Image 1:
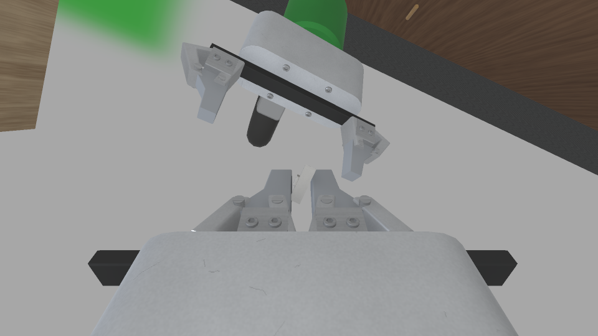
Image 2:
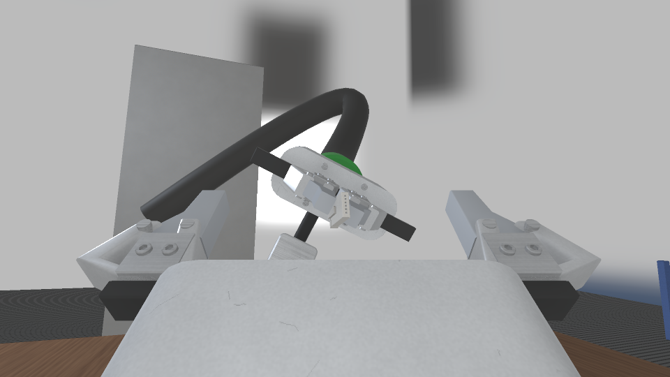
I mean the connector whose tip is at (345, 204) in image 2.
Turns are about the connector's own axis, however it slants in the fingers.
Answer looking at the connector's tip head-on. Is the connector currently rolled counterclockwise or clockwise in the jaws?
Counterclockwise
